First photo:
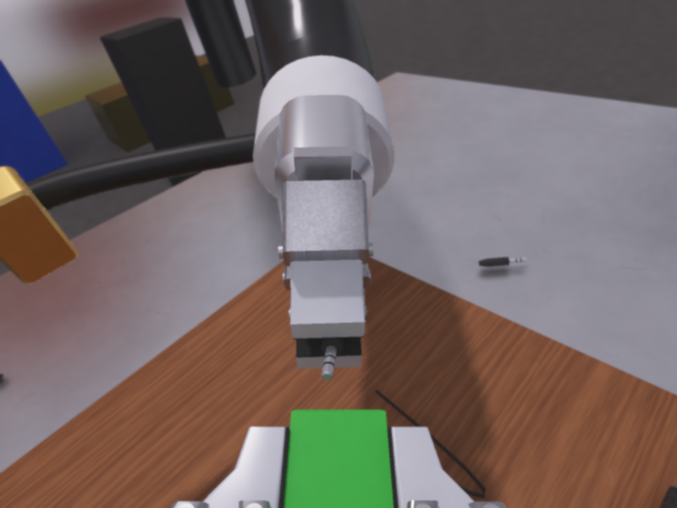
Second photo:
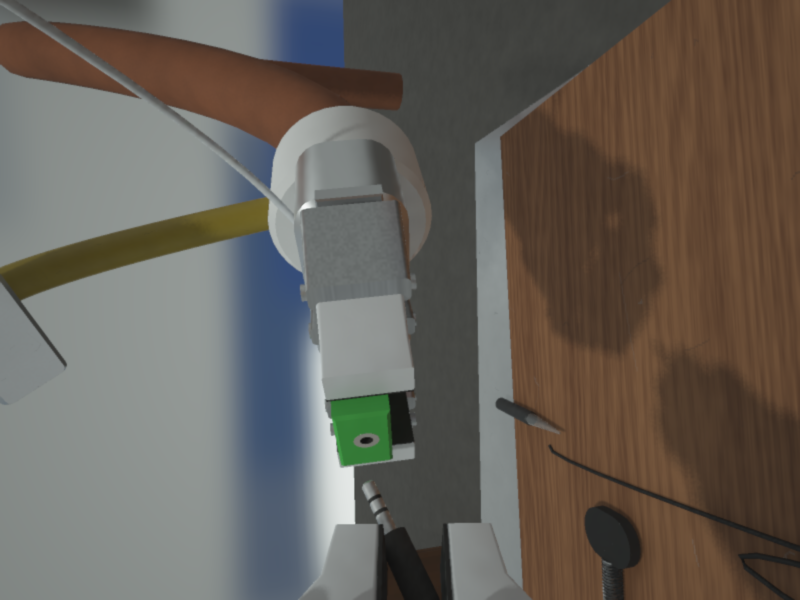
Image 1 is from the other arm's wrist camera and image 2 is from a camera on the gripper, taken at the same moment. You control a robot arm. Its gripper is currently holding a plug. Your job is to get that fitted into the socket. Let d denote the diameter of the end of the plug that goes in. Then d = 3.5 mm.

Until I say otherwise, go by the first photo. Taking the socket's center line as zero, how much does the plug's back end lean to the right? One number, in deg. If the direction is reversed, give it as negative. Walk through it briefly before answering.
Tip at x=326, y=376
10 mm back along its center line: x=330, y=356
If it were straight, that would be at x=327, y=349
The difference has a component of 2.9 px to the right
At about 3.08 px/mm, that's 2.9 / 3.08 = 0.9 mm
Its back end leans asin(0.9 / 10) = 5° that way, so its tip points to the left
So: 5
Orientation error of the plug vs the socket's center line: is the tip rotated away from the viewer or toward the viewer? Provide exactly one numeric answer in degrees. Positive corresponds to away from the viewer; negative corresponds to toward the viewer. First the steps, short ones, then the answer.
Tip at x=326, y=376
10 mm back along its center line: x=330, y=356
If it were straight, that would be at x=327, y=349
The difference has a component of 5.7 px away from the viewer
At about 1.74 px/mm, that's 5.7 / 1.74 = 3.3 mm
Its back end leans asin(3.3 / 10) = 19° that way, so its tip points toward the viewer
So: -19
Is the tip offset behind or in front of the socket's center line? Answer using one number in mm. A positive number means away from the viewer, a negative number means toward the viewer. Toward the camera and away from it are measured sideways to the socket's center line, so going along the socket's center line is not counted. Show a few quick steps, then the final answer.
The first photo: tip at x=326, y=376, socket at x=336, y=422
The second photo: tip at x=367, y=483, socket at x=366, y=440
Let g be the gap along the axis, d the offset away from the first photo's camera, and s the offset to the right in the first photo
s ≈ -2.9 mm
In the first photo it looks 12.9 mm out along the axis: 0.91 g - 0.42 d - 0.01 s = 12.9
In the second photo it looks -0.8 mm across the axis (right is positive): 1.0 d + 0.03 s = -0.8
Solving: g = 13.8 mm, d = -0.7 mm
So: -0.7
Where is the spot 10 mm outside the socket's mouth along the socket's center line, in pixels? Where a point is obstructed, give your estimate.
x=336, y=389
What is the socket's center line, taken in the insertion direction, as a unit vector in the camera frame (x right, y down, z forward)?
[0.00, 0.69, -0.72]
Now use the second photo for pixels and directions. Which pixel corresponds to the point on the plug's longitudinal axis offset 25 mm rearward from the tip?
x=413, y=581
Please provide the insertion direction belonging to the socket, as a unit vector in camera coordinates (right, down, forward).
[-0.13, -0.69, 0.72]
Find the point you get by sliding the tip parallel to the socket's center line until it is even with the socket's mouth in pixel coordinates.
x=363, y=435
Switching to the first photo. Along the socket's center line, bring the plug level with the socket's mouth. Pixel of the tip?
x=325, y=421
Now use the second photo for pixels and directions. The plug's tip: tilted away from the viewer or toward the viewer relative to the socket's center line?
toward
